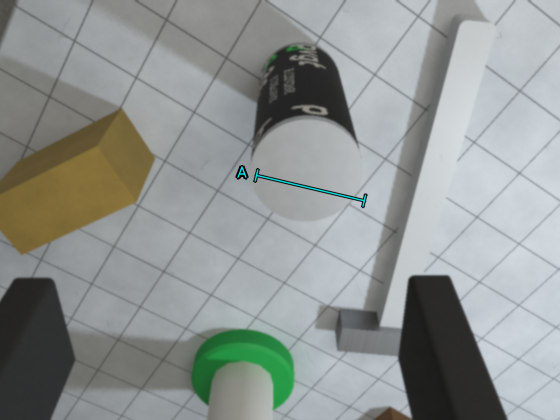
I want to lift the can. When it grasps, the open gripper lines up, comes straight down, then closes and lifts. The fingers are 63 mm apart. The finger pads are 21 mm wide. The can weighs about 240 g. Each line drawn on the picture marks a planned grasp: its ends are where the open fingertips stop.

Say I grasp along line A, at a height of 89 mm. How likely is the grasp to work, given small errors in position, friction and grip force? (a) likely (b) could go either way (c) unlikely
c
